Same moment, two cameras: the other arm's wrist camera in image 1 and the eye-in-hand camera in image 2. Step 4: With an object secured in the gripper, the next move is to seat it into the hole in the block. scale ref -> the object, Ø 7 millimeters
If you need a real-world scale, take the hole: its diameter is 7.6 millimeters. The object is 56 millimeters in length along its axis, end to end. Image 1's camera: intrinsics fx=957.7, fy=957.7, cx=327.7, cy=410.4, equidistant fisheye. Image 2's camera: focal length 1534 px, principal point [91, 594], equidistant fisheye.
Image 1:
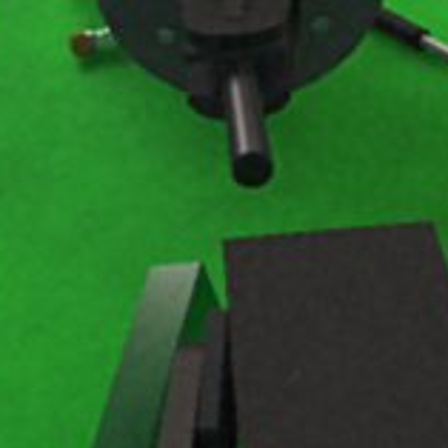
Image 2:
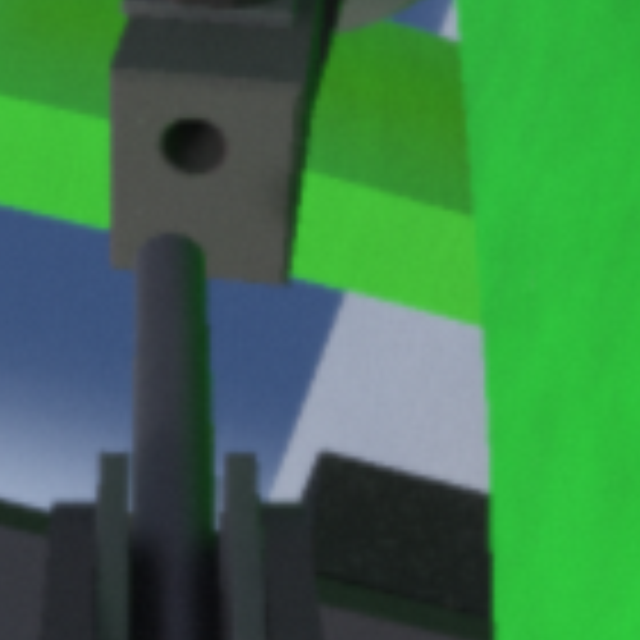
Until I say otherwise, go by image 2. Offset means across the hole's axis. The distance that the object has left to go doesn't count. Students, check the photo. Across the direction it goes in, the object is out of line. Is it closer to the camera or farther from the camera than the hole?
Closer

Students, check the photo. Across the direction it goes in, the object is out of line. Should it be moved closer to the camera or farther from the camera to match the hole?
Farther

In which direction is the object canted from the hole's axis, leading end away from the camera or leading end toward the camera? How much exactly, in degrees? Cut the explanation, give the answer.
1.7° away

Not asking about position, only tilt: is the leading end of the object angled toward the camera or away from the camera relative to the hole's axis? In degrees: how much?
1.7° away

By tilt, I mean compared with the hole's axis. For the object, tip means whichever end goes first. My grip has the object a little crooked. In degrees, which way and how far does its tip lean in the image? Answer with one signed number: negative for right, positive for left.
8.4°

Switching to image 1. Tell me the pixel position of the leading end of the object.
[252, 171]

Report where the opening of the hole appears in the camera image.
[291, 281]

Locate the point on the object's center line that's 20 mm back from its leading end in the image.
[245, 119]

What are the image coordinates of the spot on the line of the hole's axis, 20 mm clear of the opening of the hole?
[277, 193]

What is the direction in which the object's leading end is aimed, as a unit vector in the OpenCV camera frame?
[0.13, 0.67, -0.73]

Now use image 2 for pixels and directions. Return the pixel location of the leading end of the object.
[170, 259]

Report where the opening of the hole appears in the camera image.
[193, 147]

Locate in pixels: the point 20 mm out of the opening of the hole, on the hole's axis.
[169, 243]

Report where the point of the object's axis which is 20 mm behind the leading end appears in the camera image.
[172, 386]

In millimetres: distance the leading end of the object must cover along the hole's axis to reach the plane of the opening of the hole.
27.7 mm

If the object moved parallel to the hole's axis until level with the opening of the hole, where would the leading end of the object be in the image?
[204, 123]

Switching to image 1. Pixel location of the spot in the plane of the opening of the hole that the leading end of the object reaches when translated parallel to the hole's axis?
[268, 289]
